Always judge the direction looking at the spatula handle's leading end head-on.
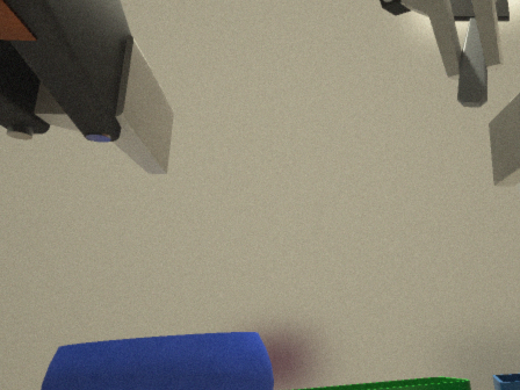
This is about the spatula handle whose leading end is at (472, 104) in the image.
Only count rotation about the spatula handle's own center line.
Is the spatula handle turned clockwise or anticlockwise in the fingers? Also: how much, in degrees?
Clockwise, 18°
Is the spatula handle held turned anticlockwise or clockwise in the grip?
Clockwise
